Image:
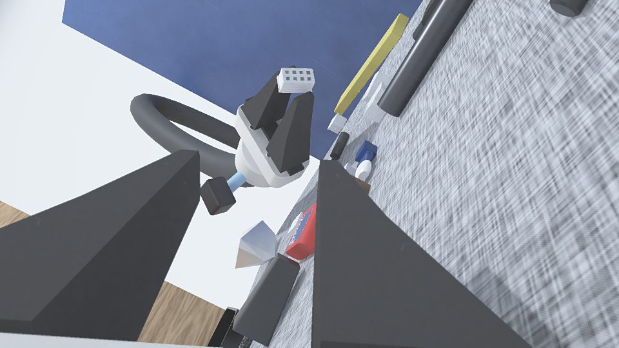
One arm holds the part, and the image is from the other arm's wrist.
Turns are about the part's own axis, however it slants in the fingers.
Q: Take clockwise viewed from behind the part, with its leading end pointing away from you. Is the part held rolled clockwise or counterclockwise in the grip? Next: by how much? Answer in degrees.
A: counterclockwise, 23.7 degrees

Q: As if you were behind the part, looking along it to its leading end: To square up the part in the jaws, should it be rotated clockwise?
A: yes

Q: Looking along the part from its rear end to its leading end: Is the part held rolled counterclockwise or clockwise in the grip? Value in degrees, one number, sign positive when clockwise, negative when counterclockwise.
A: -23.7

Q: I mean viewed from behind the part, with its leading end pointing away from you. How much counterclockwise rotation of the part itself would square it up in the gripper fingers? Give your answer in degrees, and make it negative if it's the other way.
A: -23.7
